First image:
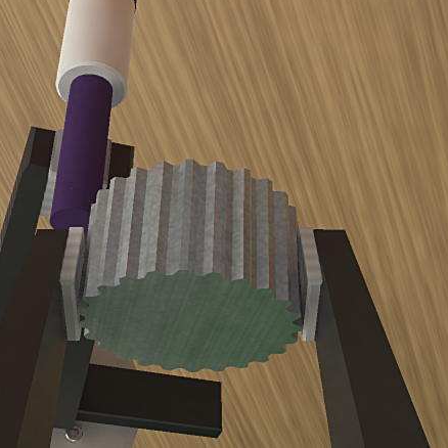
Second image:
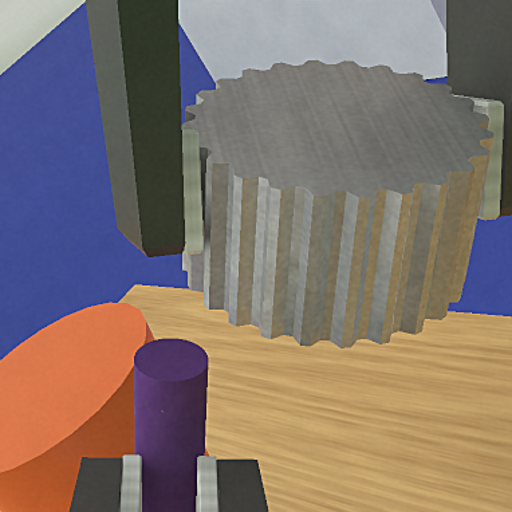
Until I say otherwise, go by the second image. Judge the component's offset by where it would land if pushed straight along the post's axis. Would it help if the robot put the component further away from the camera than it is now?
No
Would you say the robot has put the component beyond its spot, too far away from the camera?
Yes
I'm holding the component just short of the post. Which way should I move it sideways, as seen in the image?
Left.
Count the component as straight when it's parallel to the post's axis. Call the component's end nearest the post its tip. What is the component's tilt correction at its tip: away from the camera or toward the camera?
The tip needs 3° toward the camera.
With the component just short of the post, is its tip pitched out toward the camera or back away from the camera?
Back away from the camera
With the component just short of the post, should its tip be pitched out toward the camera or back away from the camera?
Out toward the camera
